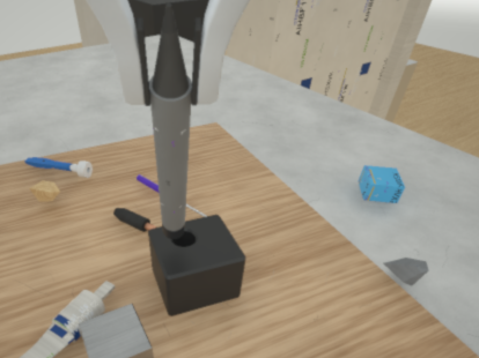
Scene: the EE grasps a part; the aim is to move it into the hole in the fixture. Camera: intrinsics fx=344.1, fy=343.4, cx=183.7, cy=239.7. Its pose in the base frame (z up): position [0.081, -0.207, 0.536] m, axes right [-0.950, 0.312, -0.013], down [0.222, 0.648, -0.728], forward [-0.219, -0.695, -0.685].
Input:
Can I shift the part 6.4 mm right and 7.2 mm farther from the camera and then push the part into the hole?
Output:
Not yet. Swing the part's tail end 24° farther from the camera, pivoting on its bottom. Then make that move, and slide it straight in.
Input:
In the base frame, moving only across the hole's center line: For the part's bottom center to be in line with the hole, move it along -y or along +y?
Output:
-y
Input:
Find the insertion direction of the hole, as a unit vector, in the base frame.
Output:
[0.00, 0.00, -1.00]
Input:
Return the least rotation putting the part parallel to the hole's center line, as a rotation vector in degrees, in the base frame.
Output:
[24, -6, 0]
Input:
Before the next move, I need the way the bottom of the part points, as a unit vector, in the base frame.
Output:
[-0.10, -0.40, -0.91]
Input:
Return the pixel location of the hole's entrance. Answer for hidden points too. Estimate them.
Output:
(183, 237)
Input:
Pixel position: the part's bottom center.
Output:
(173, 229)
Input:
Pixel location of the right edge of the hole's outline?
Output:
(195, 237)
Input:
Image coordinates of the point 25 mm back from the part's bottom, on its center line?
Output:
(173, 211)
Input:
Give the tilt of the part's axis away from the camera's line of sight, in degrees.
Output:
24
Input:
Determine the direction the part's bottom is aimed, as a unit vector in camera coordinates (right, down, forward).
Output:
[-0.02, 0.38, 0.92]
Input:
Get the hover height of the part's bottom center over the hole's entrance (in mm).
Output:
13.4
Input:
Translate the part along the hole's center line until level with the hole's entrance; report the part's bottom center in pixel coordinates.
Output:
(174, 245)
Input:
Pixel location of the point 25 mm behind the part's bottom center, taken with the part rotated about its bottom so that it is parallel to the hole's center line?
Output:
(172, 196)
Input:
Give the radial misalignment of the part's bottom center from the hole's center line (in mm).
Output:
9.6
